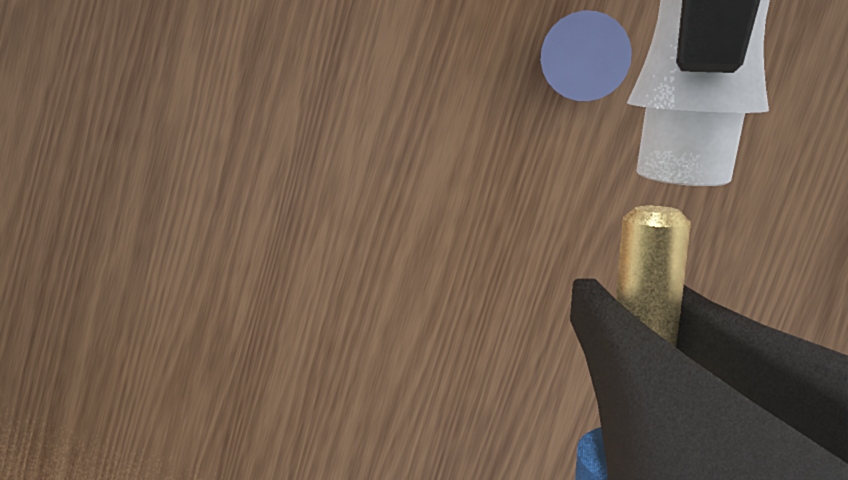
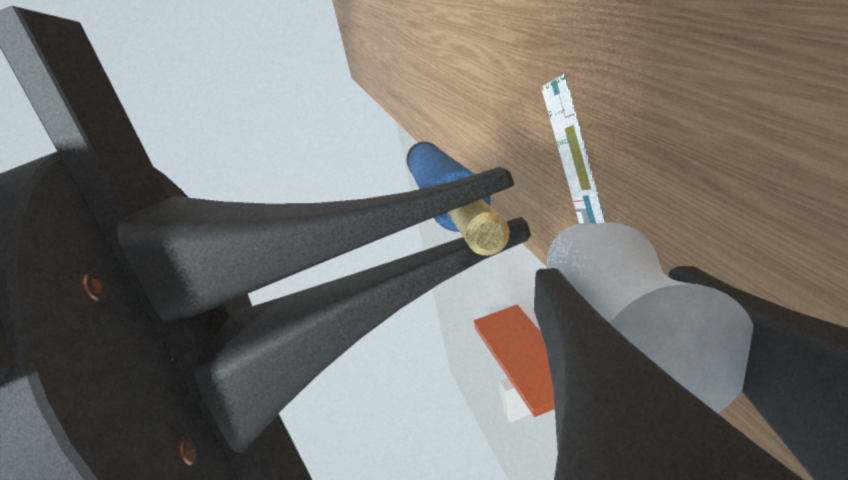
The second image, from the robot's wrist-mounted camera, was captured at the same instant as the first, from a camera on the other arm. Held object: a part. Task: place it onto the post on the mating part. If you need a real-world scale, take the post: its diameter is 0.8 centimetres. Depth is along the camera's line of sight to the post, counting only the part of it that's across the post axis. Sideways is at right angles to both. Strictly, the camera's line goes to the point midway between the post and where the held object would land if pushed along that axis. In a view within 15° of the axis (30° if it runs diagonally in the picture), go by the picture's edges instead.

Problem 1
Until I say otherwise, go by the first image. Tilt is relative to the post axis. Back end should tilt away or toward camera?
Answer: away

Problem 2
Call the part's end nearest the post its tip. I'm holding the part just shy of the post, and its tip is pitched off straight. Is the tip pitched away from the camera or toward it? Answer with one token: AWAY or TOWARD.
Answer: AWAY

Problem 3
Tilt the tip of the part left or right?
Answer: Right

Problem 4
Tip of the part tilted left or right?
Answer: Left

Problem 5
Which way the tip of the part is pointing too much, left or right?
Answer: It points too much to the left.

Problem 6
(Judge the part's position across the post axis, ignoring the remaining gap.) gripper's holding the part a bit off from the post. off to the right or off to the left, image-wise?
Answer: to the right

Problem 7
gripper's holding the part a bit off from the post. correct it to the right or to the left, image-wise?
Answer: to the left

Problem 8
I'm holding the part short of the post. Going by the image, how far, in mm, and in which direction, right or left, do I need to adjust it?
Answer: 3 mm, left

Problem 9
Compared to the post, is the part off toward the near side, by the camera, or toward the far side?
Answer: Toward the far side, 17 mm.

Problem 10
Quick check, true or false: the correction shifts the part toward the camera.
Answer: True
